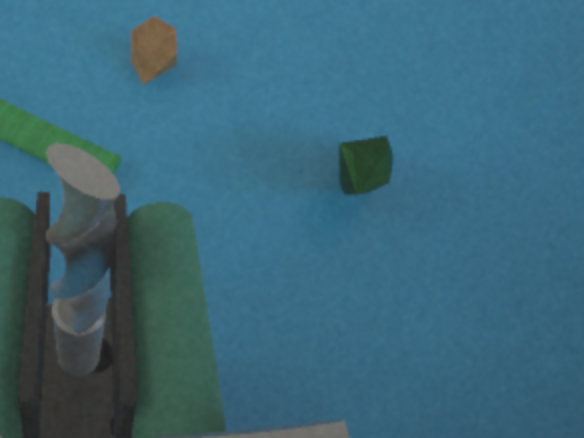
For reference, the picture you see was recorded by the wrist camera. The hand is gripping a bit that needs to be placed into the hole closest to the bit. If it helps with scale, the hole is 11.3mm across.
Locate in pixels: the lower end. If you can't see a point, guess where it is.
[78, 357]

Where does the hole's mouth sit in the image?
[94, 354]

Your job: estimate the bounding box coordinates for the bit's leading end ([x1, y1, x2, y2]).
[61, 342, 94, 372]

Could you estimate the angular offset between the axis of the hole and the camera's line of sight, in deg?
12 degrees

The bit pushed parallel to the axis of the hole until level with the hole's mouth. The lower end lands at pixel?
[78, 369]

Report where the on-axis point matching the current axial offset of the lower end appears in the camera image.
[96, 341]

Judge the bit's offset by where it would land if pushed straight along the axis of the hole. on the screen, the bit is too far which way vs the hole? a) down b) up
a

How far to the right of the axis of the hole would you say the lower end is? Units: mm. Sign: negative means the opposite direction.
-5

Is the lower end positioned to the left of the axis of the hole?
Yes

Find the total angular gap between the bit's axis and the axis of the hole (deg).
0 degrees
